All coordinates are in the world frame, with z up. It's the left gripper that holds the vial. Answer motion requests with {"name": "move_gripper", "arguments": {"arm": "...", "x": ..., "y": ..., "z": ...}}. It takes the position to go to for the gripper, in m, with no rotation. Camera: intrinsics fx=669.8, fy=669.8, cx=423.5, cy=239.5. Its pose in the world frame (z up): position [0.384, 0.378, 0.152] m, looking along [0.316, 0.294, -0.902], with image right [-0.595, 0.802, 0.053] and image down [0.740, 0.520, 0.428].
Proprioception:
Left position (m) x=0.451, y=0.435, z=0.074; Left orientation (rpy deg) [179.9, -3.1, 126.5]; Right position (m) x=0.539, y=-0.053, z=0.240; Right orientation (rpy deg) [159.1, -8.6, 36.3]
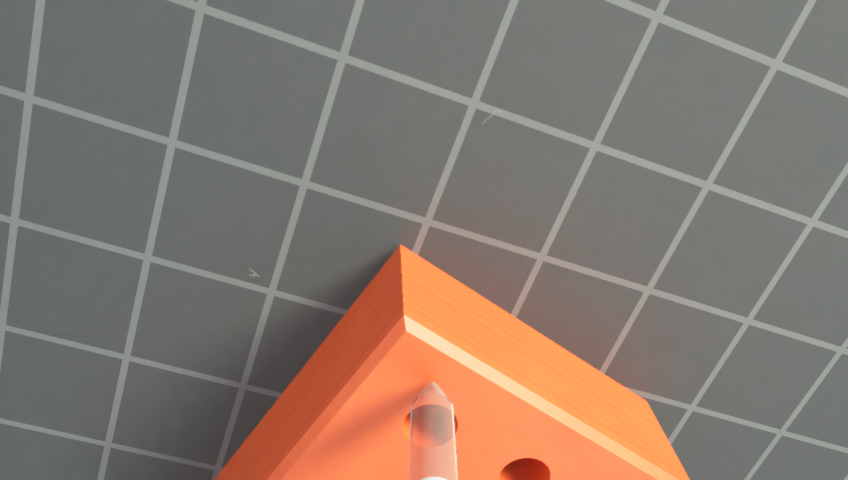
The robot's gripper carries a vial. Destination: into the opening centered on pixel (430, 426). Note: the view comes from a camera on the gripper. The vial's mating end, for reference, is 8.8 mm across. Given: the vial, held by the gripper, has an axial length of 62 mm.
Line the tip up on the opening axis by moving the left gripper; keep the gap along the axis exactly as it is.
{"name": "move_gripper", "arguments": {"arm": "left", "x": 0.460, "y": 0.442, "z": 0.074}}
